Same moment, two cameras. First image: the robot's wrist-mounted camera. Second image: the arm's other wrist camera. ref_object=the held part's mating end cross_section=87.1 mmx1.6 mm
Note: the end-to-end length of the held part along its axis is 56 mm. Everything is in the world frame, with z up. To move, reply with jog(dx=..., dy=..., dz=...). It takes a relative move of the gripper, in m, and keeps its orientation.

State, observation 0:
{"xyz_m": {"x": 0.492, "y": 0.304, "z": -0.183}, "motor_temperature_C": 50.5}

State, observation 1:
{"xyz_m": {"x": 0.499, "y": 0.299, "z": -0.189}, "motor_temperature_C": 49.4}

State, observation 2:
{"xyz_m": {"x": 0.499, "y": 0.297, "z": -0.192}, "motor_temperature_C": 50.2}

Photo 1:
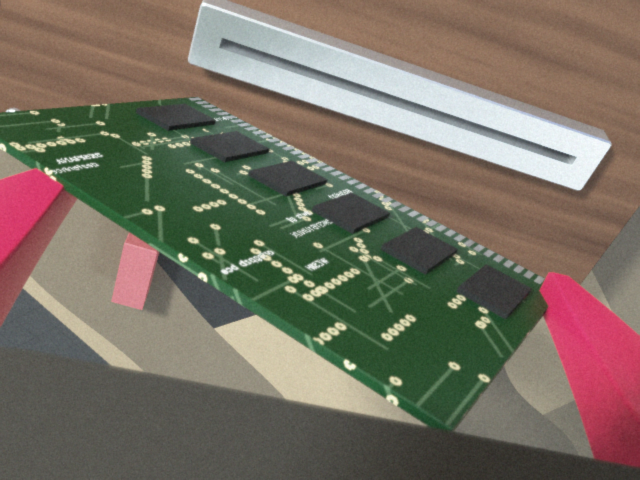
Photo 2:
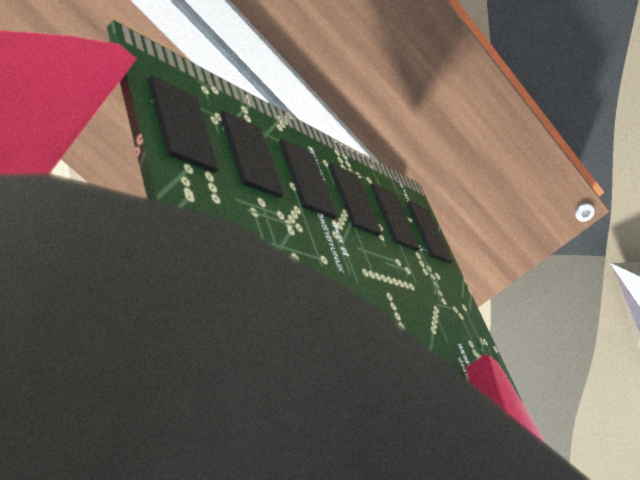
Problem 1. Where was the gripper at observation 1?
{"x": 0.499, "y": 0.299, "z": -0.189}

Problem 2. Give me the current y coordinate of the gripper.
0.297 m

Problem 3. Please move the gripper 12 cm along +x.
jog(dx=0.120, dy=0.000, dz=0.000)

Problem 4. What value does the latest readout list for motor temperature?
50.2 C
